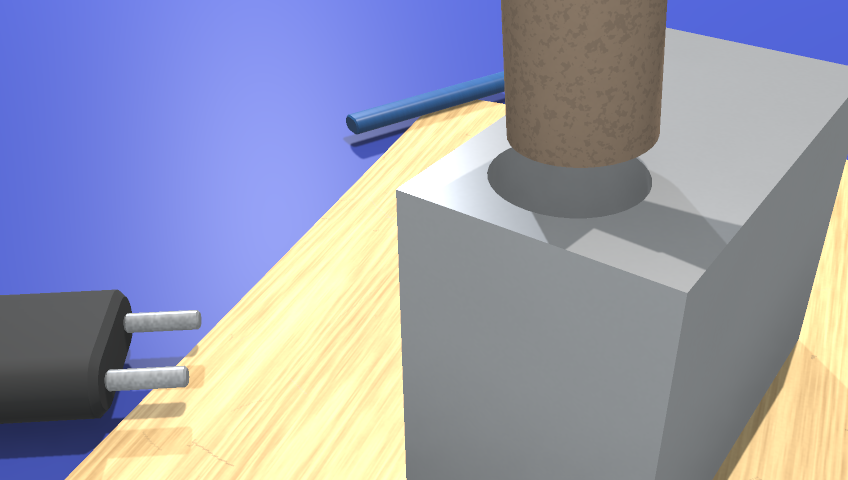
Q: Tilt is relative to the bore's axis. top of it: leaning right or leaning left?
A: left

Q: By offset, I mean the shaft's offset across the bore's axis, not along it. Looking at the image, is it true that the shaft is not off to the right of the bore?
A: No

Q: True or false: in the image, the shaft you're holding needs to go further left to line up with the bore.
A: True

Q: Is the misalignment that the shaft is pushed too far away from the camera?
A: Yes

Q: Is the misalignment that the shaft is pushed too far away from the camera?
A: Yes

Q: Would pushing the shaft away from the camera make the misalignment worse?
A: Yes
